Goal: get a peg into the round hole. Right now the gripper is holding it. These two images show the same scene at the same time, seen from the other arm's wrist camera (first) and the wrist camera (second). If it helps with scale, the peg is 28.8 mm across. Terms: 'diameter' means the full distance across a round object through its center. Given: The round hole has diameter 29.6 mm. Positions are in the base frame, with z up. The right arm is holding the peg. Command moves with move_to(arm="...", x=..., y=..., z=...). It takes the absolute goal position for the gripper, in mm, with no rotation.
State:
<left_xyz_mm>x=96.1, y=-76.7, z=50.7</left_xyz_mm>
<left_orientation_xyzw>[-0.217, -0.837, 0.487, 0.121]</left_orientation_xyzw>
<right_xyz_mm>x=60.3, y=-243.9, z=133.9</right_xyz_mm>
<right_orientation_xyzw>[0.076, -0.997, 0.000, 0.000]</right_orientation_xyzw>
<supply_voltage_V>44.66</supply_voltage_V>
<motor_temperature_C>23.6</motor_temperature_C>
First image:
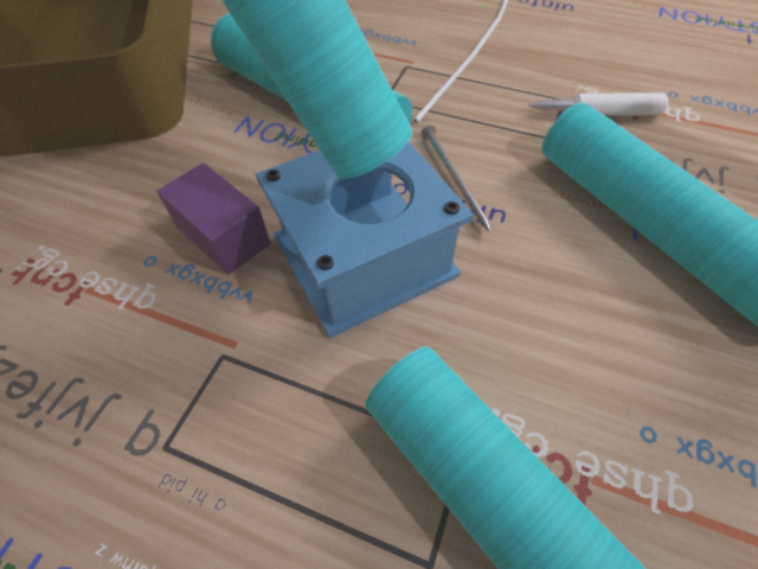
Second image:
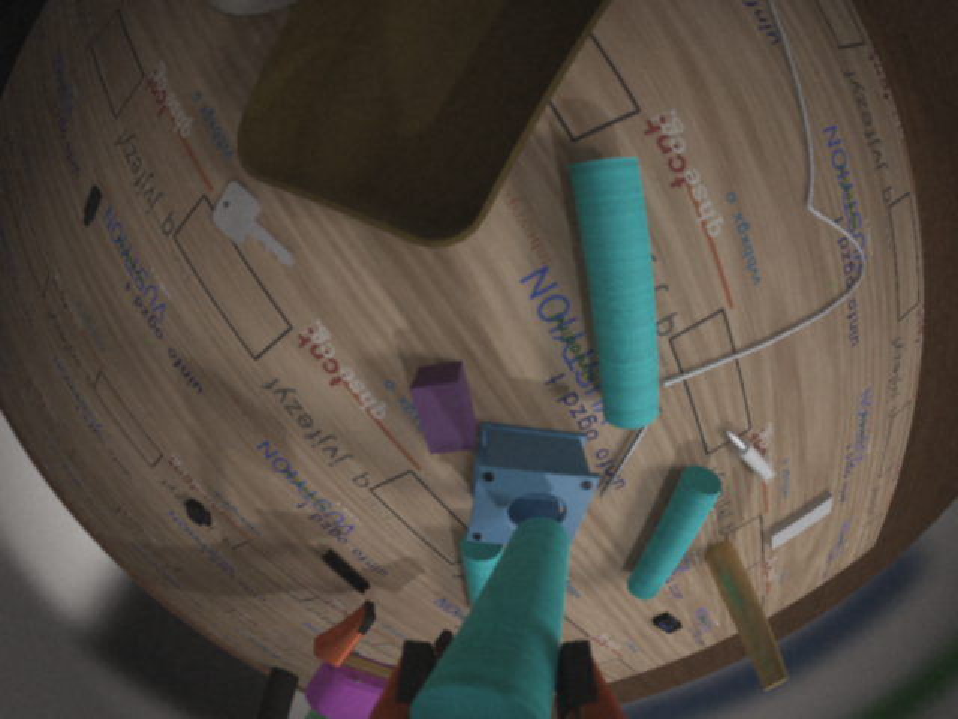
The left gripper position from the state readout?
x=96.1, y=-76.7, z=50.7
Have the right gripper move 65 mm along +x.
move_to(arm="right", x=125.3, y=-243.9, z=133.9)
